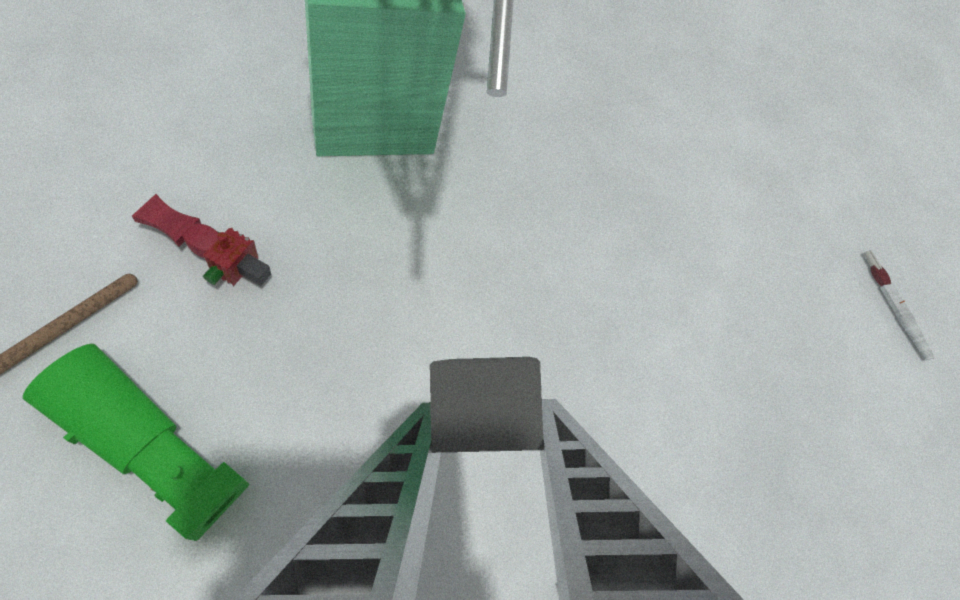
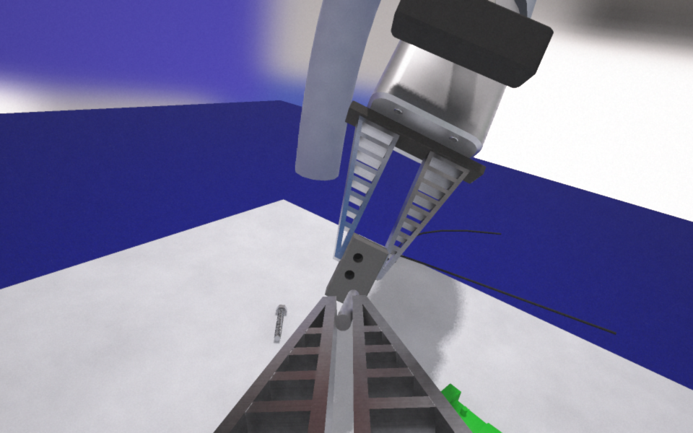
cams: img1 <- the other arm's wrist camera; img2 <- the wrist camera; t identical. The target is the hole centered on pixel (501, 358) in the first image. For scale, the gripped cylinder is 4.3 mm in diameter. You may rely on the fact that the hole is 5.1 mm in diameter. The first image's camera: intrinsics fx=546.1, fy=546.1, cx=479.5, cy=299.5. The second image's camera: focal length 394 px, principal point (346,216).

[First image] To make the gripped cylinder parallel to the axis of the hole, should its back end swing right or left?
Left
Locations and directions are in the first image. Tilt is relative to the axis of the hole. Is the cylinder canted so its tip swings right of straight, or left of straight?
Left
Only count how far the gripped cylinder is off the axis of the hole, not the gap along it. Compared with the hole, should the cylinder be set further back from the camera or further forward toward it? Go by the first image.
Further forward
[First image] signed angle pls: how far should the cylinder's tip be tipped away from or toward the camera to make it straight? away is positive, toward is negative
-4°
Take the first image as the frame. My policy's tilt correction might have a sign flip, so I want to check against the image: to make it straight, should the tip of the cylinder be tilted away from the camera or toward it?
The tip should be tilted toward the camera.
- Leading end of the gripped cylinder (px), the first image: (496,93)
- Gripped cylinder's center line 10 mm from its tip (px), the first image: (500,46)
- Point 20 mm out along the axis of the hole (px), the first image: (498,256)
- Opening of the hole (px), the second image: (358,258)
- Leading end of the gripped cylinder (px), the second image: (353,295)
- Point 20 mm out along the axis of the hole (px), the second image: (358,266)
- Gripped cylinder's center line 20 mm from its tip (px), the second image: (349,306)
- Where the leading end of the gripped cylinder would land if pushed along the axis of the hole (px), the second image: (353,264)
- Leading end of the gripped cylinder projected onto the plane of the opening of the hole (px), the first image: (506,358)
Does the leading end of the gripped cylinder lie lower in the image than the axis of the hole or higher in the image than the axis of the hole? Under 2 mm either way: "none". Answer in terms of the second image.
Lower
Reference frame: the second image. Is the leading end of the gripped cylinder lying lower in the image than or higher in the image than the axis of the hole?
Lower
